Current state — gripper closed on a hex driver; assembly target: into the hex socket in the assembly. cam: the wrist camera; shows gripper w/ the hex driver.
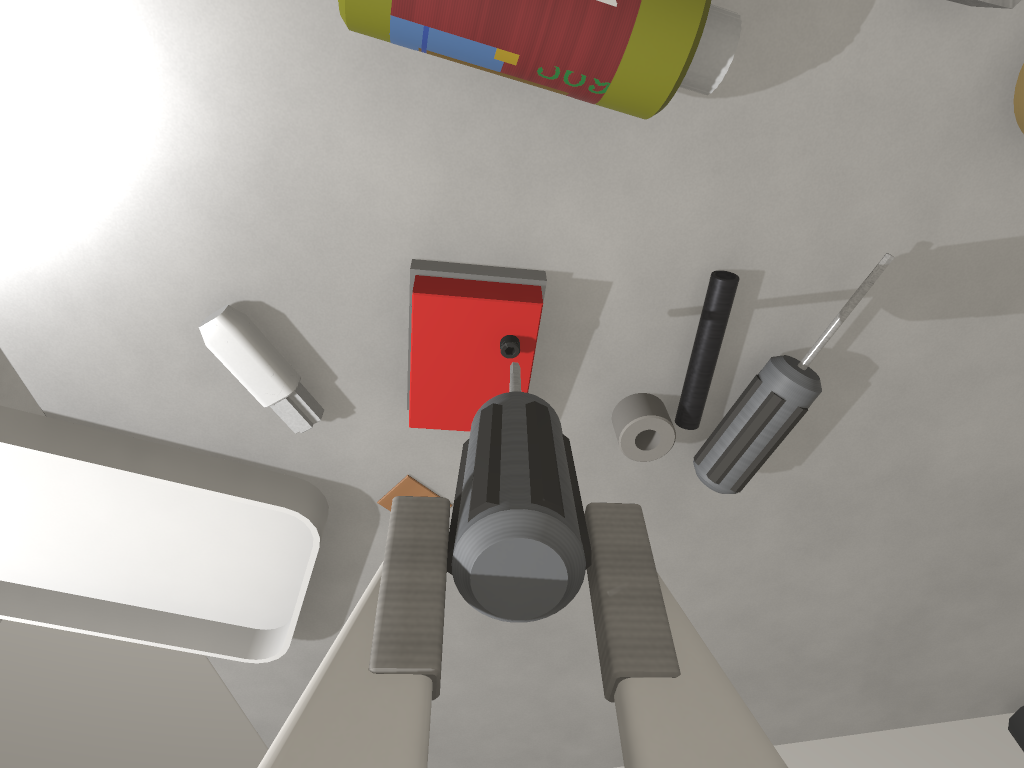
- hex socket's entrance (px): [510, 351]
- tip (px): [515, 366]
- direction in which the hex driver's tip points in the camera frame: [0.00, -0.34, 0.94]
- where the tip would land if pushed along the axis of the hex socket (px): [513, 333]
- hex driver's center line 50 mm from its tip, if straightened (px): [522, 494]
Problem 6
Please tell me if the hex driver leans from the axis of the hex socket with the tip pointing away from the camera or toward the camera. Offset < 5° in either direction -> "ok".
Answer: away
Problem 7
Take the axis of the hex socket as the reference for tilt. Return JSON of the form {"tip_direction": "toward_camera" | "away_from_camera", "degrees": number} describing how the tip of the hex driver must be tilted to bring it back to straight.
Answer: {"tip_direction": "toward_camera", "degrees": 19}
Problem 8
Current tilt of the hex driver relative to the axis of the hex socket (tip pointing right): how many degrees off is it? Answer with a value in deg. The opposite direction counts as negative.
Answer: 1
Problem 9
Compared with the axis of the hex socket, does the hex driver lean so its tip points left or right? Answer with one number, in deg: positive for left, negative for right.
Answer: -1
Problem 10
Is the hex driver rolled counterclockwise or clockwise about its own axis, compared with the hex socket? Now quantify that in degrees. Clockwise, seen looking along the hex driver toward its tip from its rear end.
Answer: Can't tell exactly from this view: somewhere between 17° clockwise and 13° counterclockwise. I'd look again from closer, or from another side.
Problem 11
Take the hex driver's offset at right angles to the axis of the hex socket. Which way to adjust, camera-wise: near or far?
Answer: Far.
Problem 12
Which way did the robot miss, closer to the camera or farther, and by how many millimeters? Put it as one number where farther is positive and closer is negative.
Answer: -7 mm
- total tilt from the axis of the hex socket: 19°
